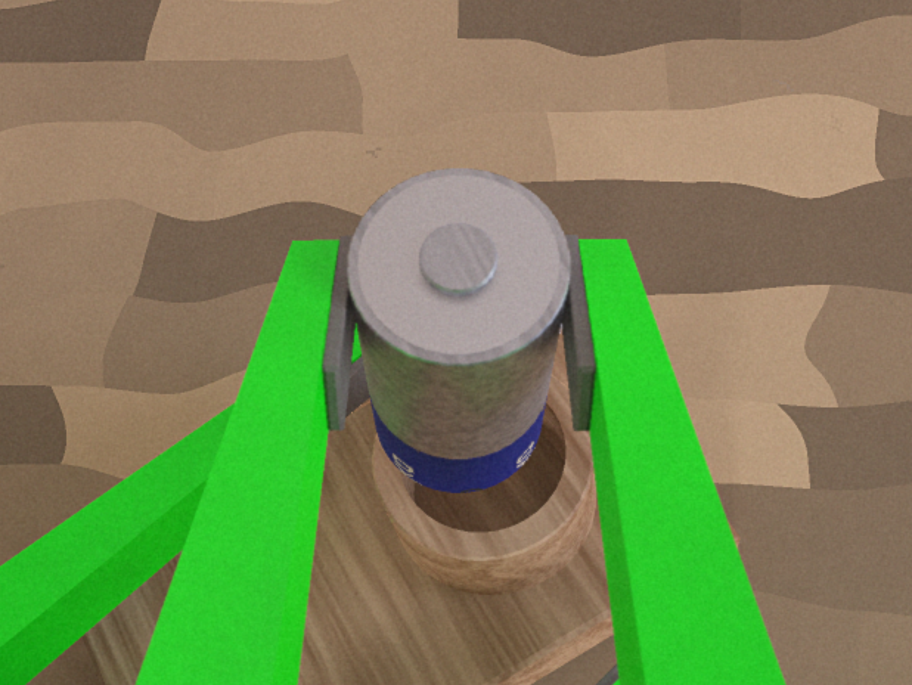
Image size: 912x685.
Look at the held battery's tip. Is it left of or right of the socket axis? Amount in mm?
left, 1.9 mm

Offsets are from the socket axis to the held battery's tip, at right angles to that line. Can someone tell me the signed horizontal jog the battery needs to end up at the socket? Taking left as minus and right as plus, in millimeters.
+1.9 mm

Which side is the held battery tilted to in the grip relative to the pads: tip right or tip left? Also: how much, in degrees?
0°

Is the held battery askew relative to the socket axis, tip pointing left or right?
left

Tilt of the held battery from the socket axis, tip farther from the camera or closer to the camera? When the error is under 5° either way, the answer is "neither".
farther

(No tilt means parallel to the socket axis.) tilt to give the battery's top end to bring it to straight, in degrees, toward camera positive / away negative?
-6°

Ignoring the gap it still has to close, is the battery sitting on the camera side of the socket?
No
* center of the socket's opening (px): x=481, y=452
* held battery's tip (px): x=458, y=412
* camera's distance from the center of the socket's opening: 19.0 cm
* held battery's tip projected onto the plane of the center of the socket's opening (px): x=465, y=437
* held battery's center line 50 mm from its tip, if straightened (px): x=407, y=234
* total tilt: 8°
